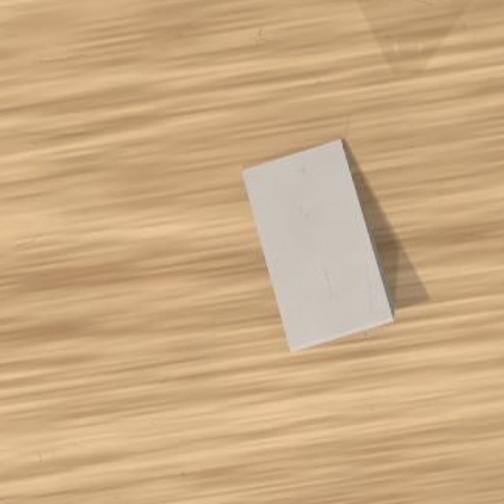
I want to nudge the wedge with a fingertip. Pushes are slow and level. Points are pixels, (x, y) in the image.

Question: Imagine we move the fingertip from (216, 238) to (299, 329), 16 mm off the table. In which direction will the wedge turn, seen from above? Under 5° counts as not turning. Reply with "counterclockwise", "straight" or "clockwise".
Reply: counterclockwise
